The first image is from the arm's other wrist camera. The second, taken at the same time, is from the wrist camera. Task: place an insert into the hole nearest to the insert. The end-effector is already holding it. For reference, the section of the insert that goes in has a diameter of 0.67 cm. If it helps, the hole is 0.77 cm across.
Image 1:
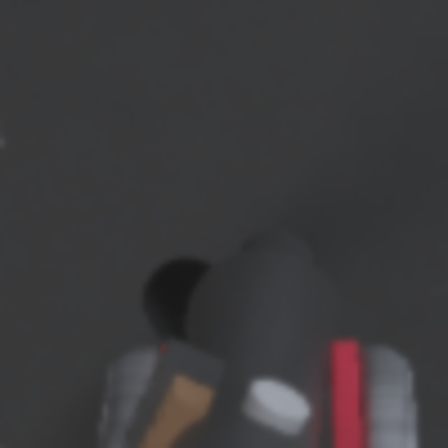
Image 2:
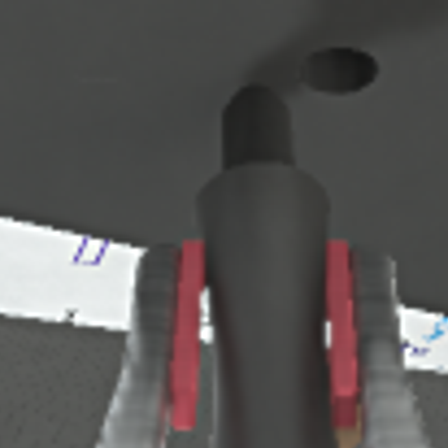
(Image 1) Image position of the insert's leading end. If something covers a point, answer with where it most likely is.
(277, 256)

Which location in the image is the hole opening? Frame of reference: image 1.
(186, 302)

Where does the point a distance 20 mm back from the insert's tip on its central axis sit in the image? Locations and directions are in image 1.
(261, 353)

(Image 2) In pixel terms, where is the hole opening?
(338, 72)

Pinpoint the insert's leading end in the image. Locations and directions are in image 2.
(255, 101)

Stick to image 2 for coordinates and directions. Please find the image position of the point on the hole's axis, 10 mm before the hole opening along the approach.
(341, 162)

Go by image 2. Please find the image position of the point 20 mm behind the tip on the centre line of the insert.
(264, 256)

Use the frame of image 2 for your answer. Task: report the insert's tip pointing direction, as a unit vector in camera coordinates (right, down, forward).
[-0.04, -0.71, 0.70]

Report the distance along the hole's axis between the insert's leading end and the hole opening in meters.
0.001 m

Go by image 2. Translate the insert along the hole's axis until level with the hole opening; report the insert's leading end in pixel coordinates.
(255, 95)

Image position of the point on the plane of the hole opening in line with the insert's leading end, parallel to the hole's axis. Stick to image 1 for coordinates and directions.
(277, 255)

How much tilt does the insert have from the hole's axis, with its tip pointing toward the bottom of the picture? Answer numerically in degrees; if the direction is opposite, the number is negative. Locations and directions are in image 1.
-13

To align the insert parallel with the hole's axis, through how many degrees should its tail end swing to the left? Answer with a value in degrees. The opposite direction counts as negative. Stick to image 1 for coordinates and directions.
-2

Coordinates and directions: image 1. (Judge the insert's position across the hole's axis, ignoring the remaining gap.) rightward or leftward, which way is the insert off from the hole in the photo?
rightward

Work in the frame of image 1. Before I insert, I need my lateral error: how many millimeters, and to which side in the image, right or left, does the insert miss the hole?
8 mm, right

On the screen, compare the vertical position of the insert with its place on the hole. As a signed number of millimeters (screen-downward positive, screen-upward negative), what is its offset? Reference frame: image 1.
-4 mm

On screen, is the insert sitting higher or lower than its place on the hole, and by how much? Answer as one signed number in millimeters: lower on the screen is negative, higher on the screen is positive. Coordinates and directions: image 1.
+4 mm

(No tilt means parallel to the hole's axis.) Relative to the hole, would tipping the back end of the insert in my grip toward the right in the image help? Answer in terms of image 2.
No

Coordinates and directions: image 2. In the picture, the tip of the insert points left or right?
left
